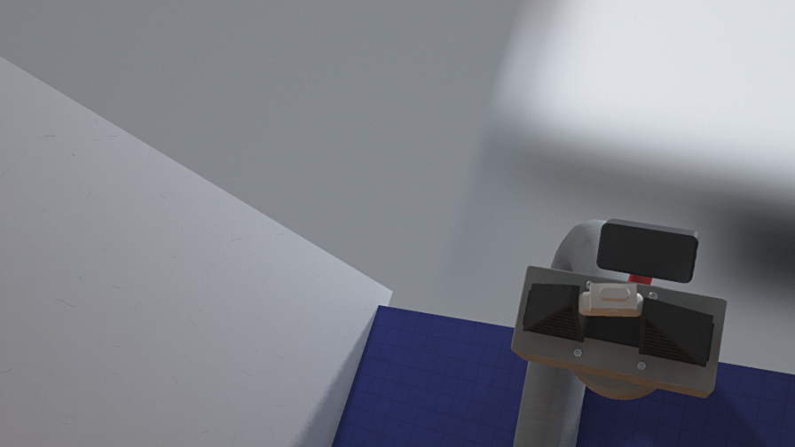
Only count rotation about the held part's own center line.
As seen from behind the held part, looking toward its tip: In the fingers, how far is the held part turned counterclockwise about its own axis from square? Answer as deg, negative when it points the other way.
-10

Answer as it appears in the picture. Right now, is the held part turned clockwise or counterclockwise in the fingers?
counterclockwise

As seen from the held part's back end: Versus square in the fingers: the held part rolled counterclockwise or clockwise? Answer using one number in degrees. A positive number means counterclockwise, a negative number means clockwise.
-10
